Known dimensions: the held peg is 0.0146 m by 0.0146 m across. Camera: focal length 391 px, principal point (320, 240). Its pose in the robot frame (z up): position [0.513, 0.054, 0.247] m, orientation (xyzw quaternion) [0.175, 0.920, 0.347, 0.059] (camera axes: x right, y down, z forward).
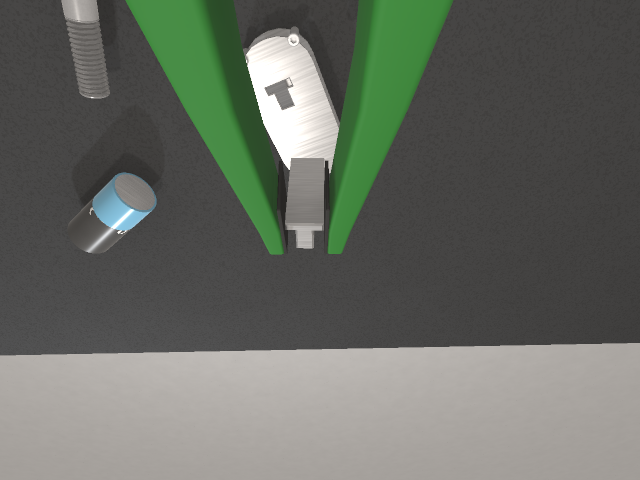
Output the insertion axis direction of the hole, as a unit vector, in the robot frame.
[0.00, 0.00, -1.00]

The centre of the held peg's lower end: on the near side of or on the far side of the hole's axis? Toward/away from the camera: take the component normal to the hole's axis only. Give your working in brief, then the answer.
Leading end at (308, 170), hole at (282, 95)
Gap along the axis ≈ 75.3 mm
Pushed straight in, it lands at (309, 104)
Its miss has a component of 5.3 px to the far side
Scale that way ≈ 1.66 px/mm
Offset = 5.3 / 1.66 = 3.2 mm
Final answer: Far side

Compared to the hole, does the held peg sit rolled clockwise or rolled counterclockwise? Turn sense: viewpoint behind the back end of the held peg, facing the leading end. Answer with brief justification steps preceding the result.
Across its leading end, its midline runs from (293, 169) to (322, 170)
Matched to the hole, that would run from (294, 174) to (321, 166)
So it's rolled about 21° clockwise
Final answer: Clockwise

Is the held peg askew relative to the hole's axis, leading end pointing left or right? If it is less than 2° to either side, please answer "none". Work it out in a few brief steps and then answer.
Leading end at (308, 170)
30 mm back along its center line: (305, 218)
If it were straight, that would be at (307, 209)
The difference has a component of 0.6 px left
At about 2.51 px/mm, that's 0.6 / 2.51 = 0.2 mm
Its back end leans asin(0.2 / 30) = 0° that way
Final answer: none

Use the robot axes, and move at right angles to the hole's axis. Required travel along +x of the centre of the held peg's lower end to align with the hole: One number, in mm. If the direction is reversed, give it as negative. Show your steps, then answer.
Move right ≈ -16.0 mm, along [-0.88, 0.47, 0.00]
Move to the far side ≈ -3.2 mm, along [0.47, 0.88, 0.00]
x: -16.0 × -0.88 + -3.2 × 0.47 = 12.6 mm
Final answer: +12.6

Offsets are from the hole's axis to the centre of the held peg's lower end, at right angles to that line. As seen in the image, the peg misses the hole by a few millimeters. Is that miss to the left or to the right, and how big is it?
To the right, 16.0 mm

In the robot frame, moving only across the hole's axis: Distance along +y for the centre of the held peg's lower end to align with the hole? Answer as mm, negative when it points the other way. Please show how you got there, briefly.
Move right ≈ -16.0 mm, along [-0.88, 0.47, 0.00]
Move to the far side ≈ -3.2 mm, along [0.47, 0.88, 0.00]
y: -16.0 × 0.47 + -3.2 × 0.88 = -10.3 mm
Final answer: -10.3

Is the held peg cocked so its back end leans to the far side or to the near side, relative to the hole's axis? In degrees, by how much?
8° to the far side

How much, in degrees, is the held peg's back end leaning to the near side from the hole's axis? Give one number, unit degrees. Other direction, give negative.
-8

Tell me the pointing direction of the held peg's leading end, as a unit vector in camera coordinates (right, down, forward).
[0.01, -0.76, 0.65]
